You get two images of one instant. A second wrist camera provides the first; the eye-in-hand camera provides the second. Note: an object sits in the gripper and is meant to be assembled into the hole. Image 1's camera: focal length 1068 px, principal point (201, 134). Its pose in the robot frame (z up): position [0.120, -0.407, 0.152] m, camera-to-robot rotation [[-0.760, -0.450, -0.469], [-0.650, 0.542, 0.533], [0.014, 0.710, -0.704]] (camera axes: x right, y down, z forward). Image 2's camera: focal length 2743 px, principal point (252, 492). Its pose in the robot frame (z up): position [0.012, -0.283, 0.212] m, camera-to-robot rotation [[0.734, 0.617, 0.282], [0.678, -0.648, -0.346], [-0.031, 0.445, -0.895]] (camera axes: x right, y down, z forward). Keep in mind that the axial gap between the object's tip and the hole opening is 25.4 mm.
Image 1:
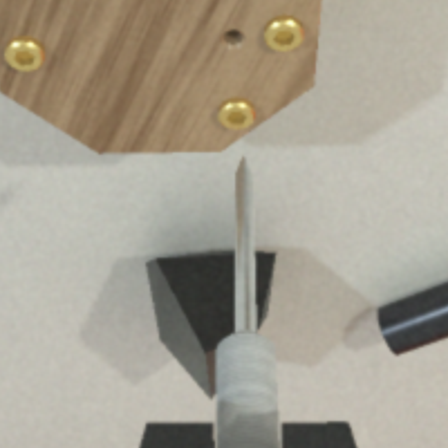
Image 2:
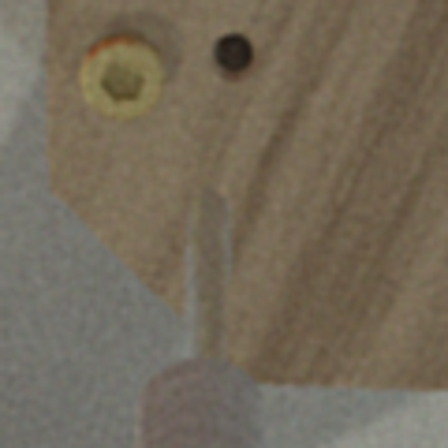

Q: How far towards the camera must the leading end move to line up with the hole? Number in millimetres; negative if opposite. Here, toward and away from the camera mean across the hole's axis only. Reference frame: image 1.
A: -1

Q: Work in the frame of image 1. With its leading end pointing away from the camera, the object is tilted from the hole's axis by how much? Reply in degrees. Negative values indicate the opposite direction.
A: 2

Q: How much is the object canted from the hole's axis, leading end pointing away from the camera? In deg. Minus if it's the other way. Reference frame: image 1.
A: 2

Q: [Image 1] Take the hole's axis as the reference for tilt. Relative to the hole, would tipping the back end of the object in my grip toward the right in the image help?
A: Yes

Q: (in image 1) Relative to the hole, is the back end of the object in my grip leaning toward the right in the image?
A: No

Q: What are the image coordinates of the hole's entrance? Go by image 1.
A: (233, 39)

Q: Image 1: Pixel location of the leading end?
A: (243, 157)

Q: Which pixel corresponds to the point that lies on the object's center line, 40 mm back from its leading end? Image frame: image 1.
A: (247, 415)

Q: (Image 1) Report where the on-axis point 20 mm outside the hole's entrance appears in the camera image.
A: (238, 131)

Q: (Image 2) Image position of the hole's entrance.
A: (233, 54)

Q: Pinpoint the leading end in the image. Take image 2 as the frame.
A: (210, 187)

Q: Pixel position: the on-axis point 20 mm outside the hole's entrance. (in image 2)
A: (221, 150)

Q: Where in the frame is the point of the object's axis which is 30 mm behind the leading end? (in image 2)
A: (202, 403)

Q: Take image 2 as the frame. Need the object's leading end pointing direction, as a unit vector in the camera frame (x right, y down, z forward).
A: [0.00, -0.47, 0.88]

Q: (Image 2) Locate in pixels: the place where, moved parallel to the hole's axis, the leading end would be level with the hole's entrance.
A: (226, 61)

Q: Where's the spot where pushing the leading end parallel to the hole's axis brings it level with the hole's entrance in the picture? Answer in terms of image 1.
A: (236, 36)
